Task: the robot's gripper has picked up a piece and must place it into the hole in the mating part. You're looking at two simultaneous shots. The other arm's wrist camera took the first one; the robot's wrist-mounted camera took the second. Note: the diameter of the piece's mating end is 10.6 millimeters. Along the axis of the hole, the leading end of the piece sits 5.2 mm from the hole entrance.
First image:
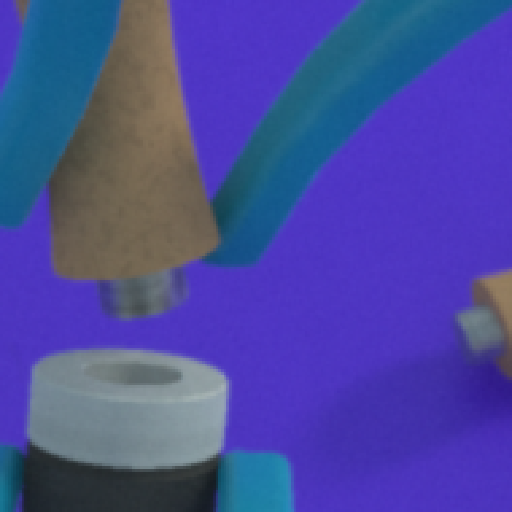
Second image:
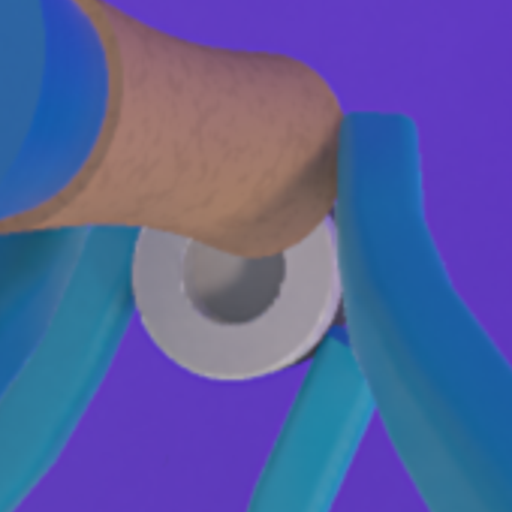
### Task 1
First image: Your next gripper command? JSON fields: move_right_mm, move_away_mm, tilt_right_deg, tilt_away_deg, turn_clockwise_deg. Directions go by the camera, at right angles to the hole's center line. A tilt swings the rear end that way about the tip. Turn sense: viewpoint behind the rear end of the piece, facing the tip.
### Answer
{"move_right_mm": -0.8, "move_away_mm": -12.4, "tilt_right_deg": 15, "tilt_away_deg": 6, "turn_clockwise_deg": 0}
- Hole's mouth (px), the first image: (131, 372)
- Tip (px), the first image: (145, 304)
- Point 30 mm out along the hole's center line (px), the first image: (157, 105)
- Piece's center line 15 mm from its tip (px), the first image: (124, 183)
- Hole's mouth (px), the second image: (232, 268)
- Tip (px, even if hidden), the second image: (283, 158)
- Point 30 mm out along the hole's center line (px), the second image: (166, 264)
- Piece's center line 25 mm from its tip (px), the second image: (166, 132)
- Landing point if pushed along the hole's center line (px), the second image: (291, 162)
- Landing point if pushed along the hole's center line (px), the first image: (141, 347)
